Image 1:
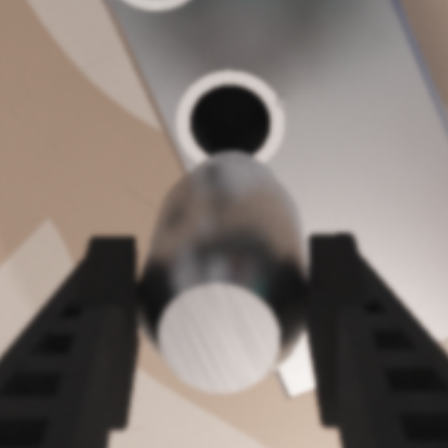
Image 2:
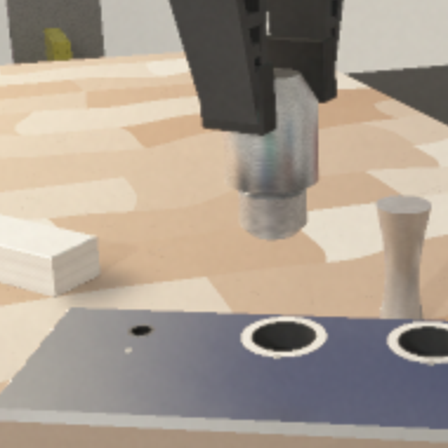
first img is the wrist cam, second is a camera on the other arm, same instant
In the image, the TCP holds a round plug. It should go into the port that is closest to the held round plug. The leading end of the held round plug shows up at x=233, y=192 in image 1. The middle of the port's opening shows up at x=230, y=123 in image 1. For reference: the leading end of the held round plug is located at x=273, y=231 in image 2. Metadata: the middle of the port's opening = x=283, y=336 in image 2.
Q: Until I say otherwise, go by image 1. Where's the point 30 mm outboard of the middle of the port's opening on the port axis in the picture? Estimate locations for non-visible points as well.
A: x=225, y=184
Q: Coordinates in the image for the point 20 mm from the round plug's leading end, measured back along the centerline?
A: x=227, y=252
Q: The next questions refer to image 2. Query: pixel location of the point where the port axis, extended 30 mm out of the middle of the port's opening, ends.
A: x=281, y=231
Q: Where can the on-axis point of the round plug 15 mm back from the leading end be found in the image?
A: x=272, y=176
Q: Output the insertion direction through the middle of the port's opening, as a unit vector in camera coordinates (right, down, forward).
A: [0.01, 0.95, 0.30]
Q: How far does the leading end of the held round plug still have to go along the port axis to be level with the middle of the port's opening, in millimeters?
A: 30.1 mm
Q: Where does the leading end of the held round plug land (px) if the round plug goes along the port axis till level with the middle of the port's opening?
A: x=276, y=337
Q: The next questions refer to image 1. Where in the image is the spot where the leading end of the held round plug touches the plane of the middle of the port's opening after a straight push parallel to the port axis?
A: x=236, y=129
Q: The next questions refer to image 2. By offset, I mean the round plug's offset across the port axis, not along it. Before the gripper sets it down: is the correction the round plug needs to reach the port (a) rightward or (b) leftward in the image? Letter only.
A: a
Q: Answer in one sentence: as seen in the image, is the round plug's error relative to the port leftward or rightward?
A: Its error is leftward.
